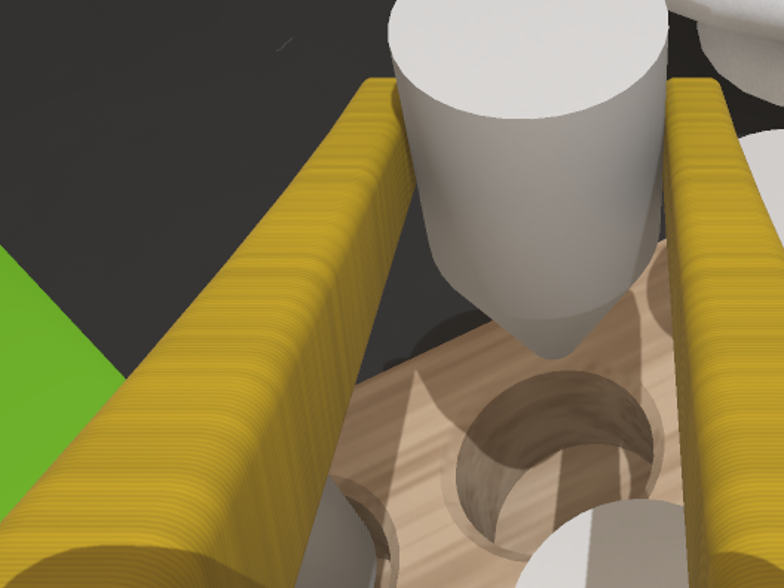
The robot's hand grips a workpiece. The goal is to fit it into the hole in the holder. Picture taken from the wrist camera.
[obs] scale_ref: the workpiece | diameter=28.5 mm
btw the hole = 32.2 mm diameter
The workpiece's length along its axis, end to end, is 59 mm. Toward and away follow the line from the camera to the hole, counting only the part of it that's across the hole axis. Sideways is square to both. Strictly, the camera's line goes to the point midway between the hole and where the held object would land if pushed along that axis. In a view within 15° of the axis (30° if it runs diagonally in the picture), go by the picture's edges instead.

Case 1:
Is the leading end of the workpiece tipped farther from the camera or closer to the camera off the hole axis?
farther
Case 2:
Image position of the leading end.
(553, 337)
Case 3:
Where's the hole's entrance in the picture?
(551, 450)
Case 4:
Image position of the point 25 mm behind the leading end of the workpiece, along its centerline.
(544, 225)
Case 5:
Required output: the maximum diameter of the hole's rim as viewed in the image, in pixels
207
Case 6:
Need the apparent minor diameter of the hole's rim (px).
175
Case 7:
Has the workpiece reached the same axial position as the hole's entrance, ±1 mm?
no
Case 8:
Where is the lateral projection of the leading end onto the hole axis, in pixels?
(506, 348)
